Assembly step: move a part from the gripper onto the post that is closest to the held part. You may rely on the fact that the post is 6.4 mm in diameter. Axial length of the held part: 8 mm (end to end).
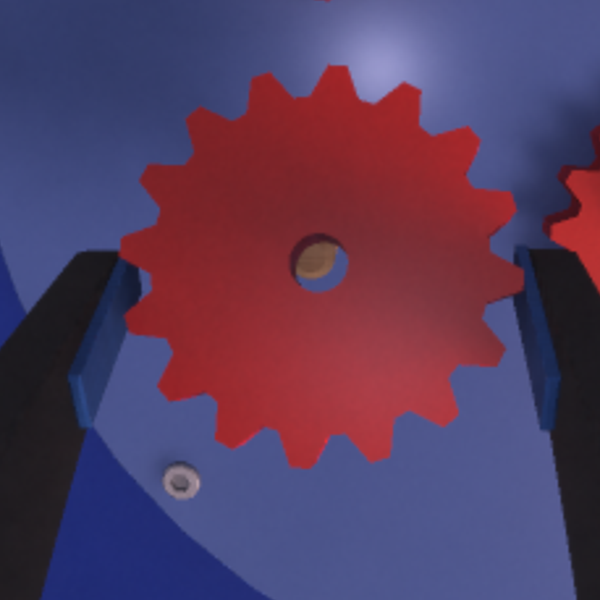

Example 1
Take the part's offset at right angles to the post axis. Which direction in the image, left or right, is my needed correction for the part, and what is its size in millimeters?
Left, 2 mm
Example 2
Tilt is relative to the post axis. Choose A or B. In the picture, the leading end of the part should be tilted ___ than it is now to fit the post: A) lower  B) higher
B
